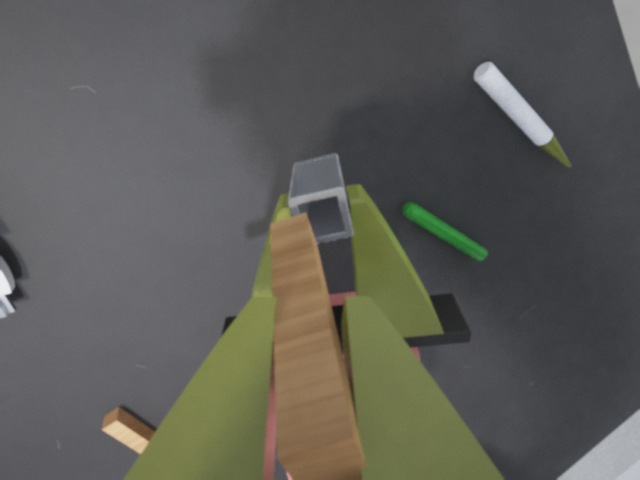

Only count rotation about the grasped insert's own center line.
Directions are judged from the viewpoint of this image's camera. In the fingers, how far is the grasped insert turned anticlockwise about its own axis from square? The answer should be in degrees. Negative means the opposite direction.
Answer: 16
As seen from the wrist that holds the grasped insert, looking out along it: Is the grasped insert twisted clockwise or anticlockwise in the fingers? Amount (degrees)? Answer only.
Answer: Anticlockwise, 16 deg
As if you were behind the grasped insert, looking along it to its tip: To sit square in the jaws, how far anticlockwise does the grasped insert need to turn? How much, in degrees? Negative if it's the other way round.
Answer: -16
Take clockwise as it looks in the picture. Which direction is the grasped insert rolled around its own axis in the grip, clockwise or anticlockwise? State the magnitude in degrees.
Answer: Anticlockwise, 16 deg
